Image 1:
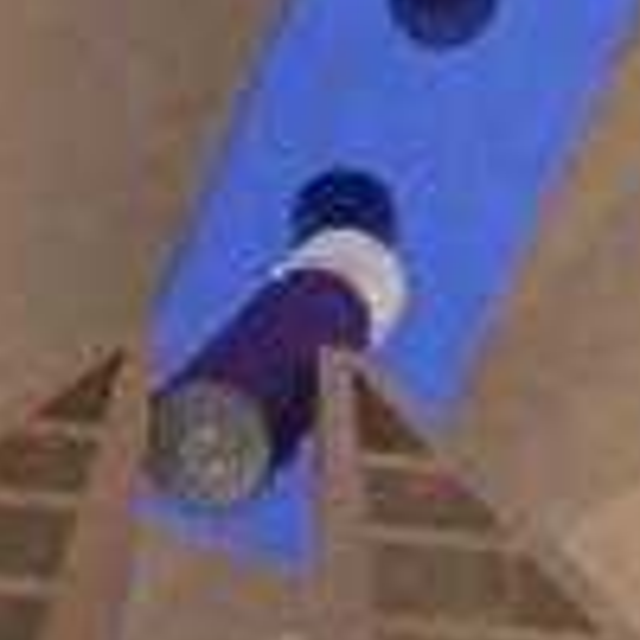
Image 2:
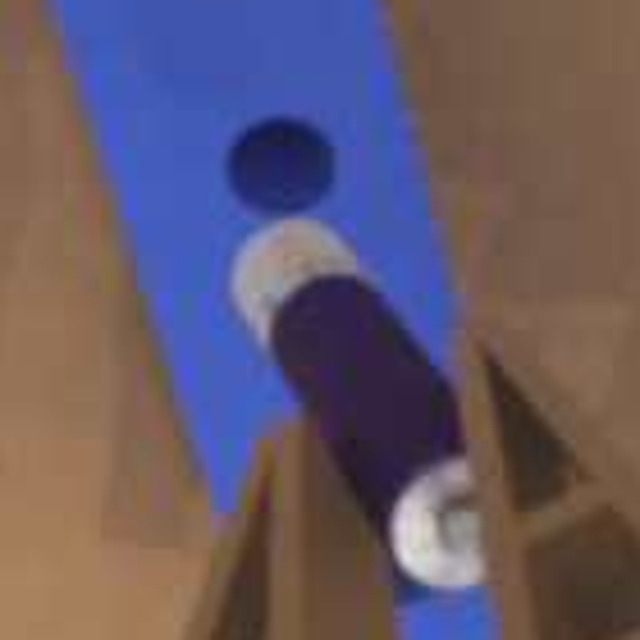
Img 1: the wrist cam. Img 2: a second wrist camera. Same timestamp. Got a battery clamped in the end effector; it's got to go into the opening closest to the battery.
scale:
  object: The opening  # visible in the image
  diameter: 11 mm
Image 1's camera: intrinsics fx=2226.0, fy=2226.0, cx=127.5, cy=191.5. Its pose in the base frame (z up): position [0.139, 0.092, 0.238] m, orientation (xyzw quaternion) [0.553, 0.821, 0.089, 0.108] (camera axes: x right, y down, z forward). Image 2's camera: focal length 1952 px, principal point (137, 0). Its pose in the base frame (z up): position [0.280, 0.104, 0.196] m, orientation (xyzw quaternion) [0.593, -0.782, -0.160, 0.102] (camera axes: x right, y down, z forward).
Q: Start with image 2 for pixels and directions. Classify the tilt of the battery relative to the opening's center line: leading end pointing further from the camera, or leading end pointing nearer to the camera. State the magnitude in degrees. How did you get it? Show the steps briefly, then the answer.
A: Leading end at (290, 274)
30 mm back along its center line: (396, 428)
If it were straight, that would be at (307, 478)
The difference has a component of 36.5 px nearer to the camera
At about 11.43 px/mm, that's 36.5 / 11.43 = 3.2 mm
Its tail end leans asin(3.2 / 30) = 6° that way, so its leading end points further from the camera
Answer: further, 6 degrees

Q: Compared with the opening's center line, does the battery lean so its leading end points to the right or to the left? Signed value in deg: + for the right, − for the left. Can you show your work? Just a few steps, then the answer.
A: Leading end at (290, 274)
30 mm back along its center line: (396, 428)
If it were straight, that would be at (307, 478)
The difference has a component of 92.8 px to the right
At about 13.64 px/mm, that's 92.8 / 13.64 = 6.8 mm
Its tail end leans asin(6.8 / 30) = 13° that way, so its leading end points to the left
Answer: -13
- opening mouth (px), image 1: (344, 221)
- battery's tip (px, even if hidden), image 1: (347, 285)
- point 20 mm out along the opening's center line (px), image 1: (347, 282)
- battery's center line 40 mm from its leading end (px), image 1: (220, 429)
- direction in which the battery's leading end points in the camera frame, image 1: [0.32, -0.23, 0.92]
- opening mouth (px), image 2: (281, 167)
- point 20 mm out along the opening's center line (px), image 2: (289, 269)
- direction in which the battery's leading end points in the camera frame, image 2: [-0.19, -0.24, 0.95]
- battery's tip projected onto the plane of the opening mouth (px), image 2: (281, 167)
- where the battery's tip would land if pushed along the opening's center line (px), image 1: (344, 221)
